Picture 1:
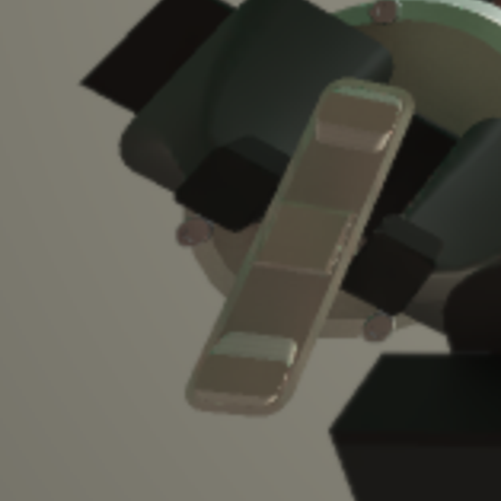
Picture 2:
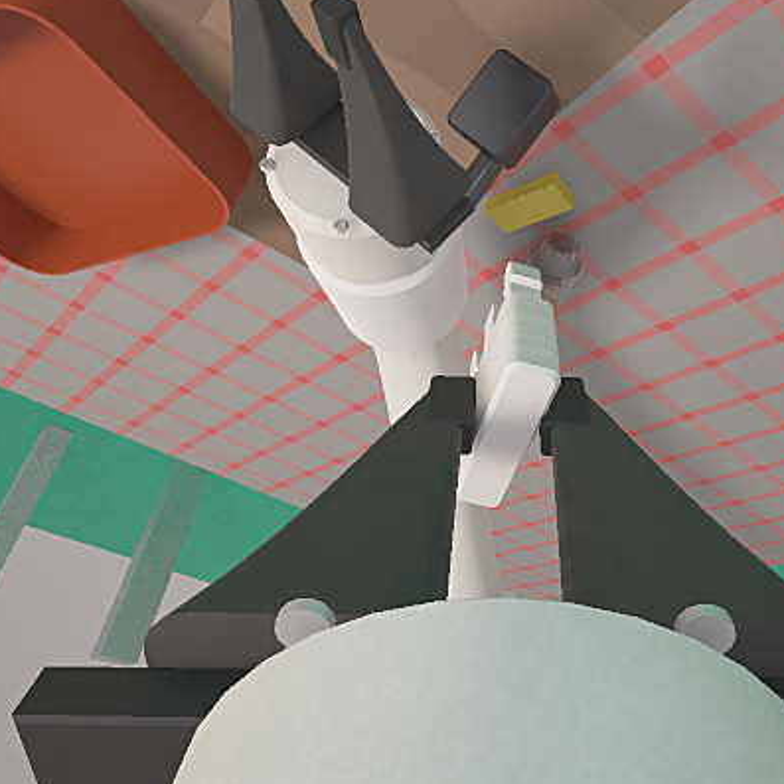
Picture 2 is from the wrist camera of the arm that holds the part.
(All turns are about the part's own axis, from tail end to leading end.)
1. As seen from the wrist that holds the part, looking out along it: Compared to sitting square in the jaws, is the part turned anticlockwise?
No

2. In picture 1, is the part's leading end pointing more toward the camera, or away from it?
Toward

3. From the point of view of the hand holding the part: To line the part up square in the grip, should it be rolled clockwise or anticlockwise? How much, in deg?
18 degrees anticlockwise

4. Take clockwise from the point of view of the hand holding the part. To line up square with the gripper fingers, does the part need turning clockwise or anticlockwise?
Anticlockwise
